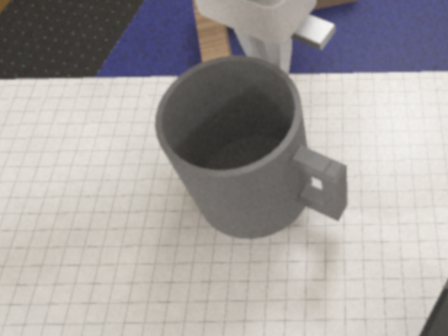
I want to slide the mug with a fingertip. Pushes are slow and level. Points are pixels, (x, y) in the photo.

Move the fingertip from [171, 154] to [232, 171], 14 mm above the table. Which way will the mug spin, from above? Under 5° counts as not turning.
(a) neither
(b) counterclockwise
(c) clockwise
a
